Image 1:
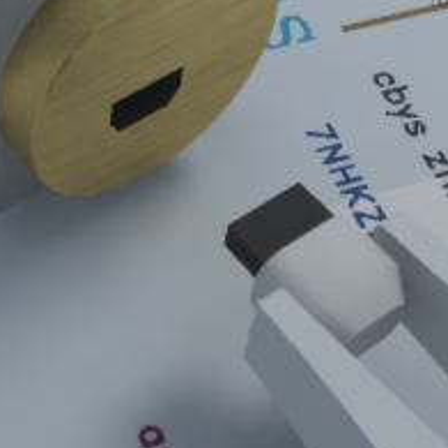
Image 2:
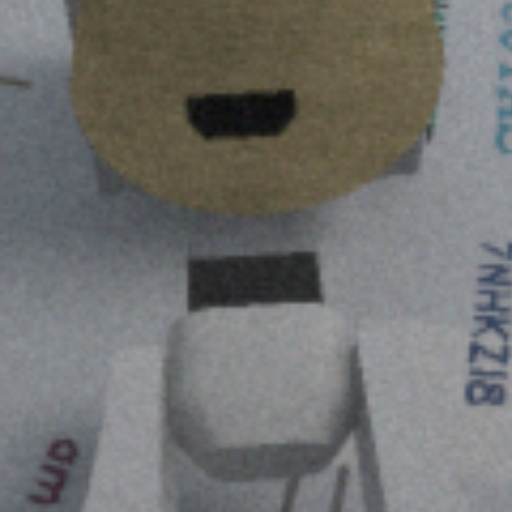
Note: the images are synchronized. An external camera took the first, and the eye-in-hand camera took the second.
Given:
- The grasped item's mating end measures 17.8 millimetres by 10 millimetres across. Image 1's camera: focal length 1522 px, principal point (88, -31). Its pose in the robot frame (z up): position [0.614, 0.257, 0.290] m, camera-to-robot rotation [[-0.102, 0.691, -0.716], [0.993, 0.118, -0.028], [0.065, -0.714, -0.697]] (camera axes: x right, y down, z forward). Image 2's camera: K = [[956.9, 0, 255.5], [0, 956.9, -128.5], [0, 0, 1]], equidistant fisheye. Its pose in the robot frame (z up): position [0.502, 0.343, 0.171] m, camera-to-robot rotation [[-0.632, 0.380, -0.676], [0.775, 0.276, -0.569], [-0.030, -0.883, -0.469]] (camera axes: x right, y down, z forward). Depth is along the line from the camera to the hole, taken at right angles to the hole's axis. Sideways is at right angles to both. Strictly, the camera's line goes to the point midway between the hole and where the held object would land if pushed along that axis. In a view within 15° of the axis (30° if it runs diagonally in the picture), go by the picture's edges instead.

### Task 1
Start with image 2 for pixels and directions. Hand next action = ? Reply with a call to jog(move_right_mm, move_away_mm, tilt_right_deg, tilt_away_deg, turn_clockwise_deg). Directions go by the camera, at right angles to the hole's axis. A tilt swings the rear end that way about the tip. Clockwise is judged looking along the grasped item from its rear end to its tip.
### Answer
jog(0.0, 0.2, 0, 0, 0)
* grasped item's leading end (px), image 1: (259, 218)
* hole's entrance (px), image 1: (146, 101)
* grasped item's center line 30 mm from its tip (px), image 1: (372, 334)
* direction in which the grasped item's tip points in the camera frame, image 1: [-0.60, -0.59, 0.55]
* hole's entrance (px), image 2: (241, 115)
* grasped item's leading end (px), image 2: (253, 276)
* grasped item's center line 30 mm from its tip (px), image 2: (267, 462)
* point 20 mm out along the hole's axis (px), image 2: (247, 203)
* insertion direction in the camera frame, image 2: [-0.06, -0.47, 0.88]
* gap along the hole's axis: 34.3 mm
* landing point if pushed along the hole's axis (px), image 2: (241, 115)
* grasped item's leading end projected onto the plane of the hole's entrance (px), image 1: (146, 101)
